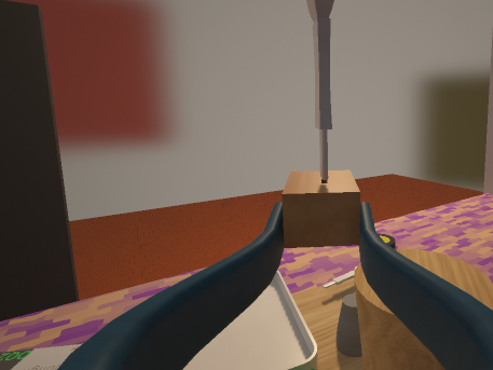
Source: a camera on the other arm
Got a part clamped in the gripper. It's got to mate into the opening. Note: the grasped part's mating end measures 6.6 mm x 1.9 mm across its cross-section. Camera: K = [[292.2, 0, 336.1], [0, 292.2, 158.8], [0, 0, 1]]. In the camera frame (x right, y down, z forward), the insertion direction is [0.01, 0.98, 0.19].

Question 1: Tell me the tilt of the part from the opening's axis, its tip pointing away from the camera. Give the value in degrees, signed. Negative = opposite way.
0
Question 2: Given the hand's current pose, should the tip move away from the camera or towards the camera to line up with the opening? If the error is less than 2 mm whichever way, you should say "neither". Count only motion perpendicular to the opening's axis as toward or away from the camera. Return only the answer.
Away
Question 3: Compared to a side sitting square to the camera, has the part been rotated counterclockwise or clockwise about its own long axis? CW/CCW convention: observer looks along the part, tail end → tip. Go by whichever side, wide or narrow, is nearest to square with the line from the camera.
Counterclockwise
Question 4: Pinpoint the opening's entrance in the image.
x=324, y=180
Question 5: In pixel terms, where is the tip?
x=324, y=177
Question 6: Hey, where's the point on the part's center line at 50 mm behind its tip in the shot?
x=321, y=18
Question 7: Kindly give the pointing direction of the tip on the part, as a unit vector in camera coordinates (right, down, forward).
[0.01, 0.98, 0.19]
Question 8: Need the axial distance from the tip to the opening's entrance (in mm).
2.2 mm
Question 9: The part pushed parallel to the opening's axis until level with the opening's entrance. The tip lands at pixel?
x=324, y=183
